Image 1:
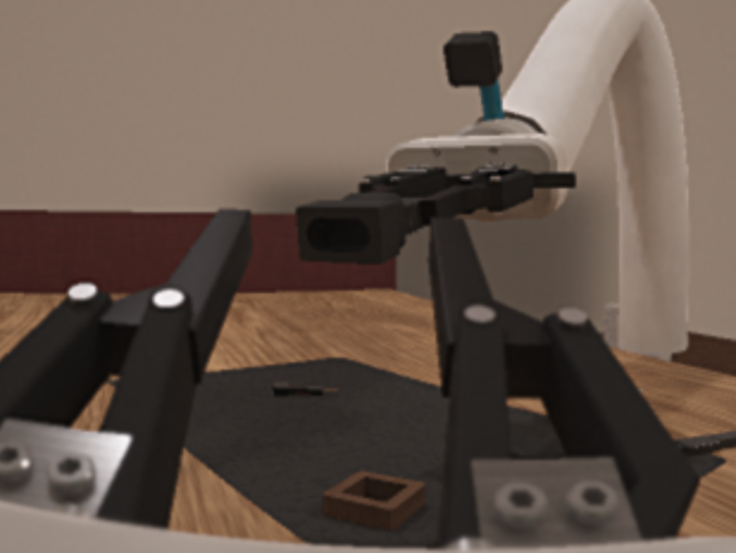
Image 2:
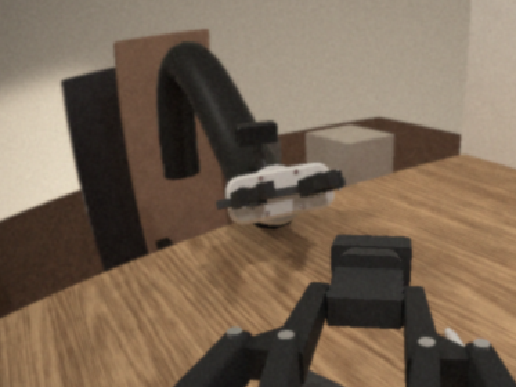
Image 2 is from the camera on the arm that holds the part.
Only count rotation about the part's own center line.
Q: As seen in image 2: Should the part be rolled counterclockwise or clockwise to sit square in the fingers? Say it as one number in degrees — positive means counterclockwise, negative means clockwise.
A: 0.0
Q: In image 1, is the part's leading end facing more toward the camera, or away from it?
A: Toward
